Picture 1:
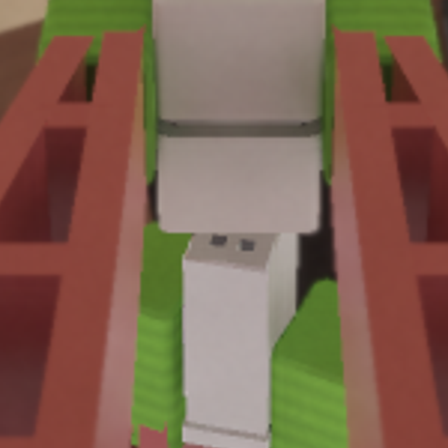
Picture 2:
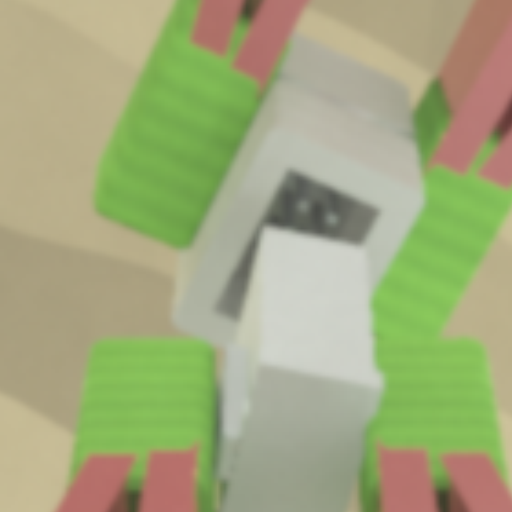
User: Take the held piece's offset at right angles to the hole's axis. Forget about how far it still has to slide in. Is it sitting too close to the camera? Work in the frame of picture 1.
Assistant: No
